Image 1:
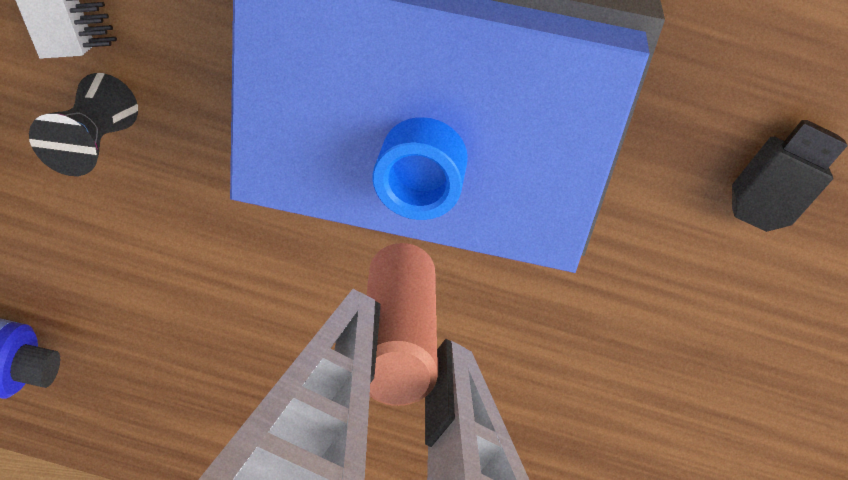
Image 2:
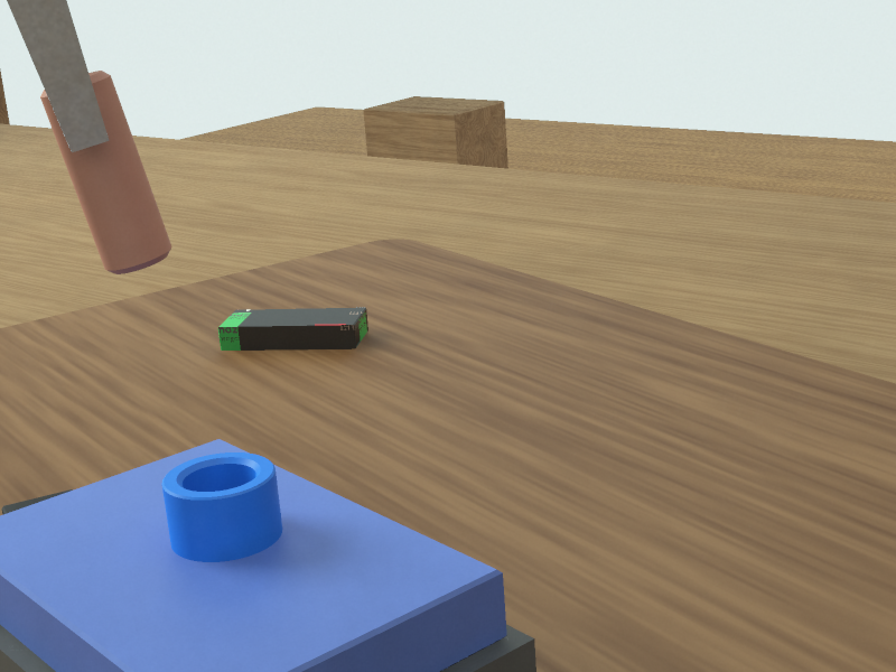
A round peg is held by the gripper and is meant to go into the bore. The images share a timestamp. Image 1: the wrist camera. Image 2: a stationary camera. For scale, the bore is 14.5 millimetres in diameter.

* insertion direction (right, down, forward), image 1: [0.15, -0.58, 0.80]
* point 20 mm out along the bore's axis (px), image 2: (205, 378)
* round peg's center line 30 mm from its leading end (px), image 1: (398, 360)
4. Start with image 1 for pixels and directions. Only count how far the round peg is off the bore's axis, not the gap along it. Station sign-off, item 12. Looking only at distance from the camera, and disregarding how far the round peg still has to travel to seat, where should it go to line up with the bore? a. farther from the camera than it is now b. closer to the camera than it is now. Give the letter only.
a
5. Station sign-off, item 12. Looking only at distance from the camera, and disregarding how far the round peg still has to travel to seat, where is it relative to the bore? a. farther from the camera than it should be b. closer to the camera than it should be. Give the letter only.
b
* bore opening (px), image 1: (416, 183)
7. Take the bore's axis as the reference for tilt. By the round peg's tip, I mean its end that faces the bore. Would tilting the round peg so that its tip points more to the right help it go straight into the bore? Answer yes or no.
yes
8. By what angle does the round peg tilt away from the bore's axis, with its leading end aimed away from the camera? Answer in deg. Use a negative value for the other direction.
10
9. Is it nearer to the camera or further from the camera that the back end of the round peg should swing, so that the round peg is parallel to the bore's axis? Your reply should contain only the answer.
further
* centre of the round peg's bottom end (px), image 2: (140, 263)
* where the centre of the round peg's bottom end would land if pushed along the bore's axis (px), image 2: (173, 484)
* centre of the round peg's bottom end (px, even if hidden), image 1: (402, 269)
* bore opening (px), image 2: (218, 474)
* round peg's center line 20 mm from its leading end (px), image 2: (102, 160)
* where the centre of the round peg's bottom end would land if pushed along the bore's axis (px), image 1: (433, 156)
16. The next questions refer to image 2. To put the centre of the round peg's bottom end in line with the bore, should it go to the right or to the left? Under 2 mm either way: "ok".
right
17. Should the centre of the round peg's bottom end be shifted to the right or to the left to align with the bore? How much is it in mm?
right, 8.9 mm
